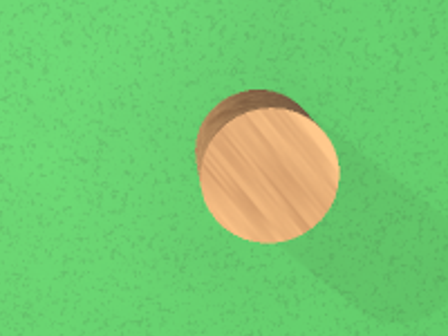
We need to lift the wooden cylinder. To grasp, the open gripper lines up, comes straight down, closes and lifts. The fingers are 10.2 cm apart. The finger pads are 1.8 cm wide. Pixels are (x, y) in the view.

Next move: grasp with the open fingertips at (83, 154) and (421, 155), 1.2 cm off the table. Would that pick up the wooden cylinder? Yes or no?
Yes
